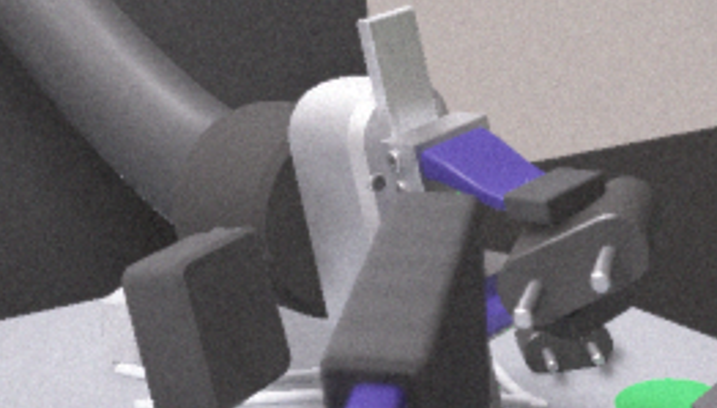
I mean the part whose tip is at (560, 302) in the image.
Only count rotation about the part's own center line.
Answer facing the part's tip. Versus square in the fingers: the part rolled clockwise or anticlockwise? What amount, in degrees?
Anticlockwise, 15 degrees
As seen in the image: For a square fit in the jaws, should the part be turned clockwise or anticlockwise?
Clockwise
